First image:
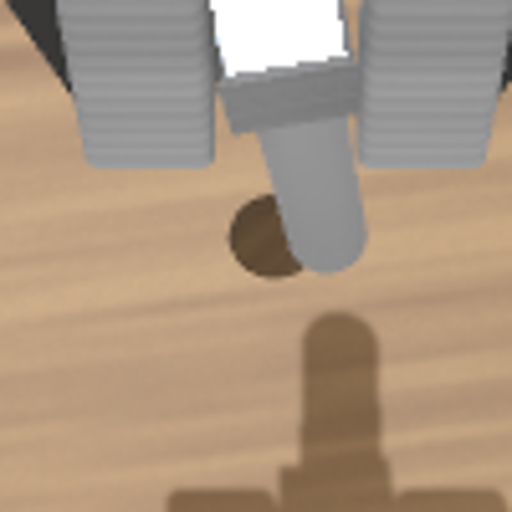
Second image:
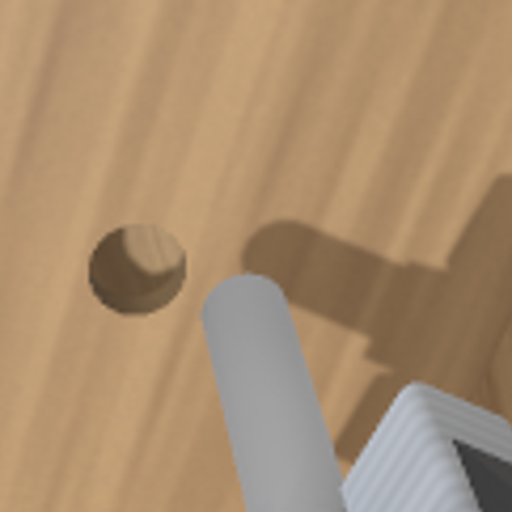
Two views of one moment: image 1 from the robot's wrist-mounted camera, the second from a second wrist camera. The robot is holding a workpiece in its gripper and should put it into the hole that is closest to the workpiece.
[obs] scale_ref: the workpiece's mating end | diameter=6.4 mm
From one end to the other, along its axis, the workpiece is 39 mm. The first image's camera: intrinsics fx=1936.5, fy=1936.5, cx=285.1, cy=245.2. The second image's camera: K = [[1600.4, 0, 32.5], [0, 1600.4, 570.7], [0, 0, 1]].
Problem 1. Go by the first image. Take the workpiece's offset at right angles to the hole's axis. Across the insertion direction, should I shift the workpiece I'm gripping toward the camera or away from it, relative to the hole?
I should shift it away from the camera.

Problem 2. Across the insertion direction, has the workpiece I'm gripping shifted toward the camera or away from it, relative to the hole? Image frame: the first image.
It has shifted toward the camera.

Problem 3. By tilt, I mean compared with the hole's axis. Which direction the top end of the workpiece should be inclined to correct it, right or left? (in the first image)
It should be inclined to the right.

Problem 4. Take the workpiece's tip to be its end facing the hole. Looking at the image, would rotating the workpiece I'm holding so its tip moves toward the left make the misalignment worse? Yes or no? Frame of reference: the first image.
No

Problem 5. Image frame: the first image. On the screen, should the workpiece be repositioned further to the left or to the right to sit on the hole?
It should be repositioned further to the left.

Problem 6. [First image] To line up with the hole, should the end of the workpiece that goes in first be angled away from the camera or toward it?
toward

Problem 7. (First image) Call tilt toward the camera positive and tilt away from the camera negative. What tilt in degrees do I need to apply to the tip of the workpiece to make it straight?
+3°
